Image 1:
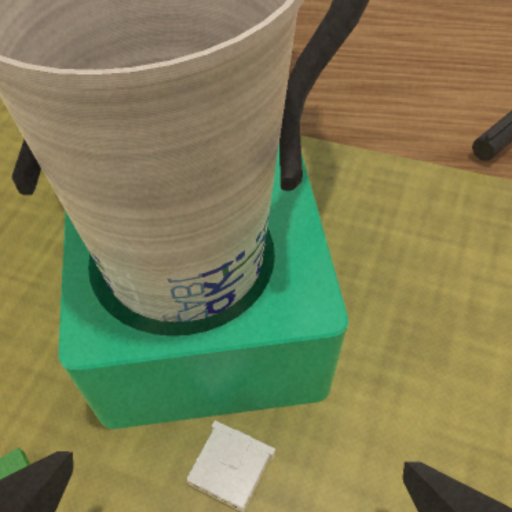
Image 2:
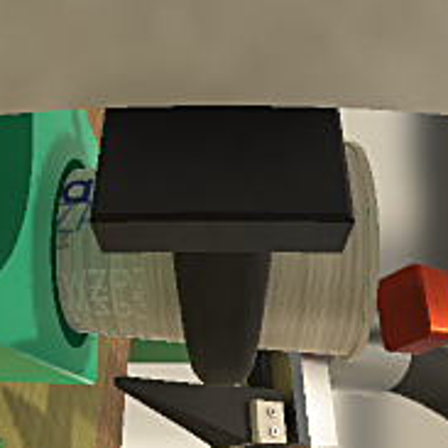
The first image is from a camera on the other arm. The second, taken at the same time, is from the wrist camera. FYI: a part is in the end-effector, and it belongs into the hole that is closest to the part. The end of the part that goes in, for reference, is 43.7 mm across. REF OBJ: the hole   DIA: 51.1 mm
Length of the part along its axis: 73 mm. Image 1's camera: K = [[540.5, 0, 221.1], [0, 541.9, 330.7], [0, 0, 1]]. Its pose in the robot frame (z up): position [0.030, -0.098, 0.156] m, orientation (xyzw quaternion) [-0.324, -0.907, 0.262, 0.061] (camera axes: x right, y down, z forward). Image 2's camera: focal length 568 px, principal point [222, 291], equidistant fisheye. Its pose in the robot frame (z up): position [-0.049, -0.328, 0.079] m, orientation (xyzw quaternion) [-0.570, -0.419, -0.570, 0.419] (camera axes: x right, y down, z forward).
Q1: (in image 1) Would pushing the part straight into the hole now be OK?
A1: Yes. It's lined up and straight, so slide it straight in.
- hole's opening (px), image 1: [181, 255]
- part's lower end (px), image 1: [183, 253]
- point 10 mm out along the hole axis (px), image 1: [176, 230]
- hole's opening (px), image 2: [78, 253]
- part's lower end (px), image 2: [78, 250]
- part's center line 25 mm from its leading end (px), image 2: [170, 250]
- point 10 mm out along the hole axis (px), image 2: [114, 252]
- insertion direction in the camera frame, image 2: [-1.00, 0.00, 0.00]
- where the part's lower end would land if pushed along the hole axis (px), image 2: [78, 250]
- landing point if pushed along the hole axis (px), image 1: [183, 254]
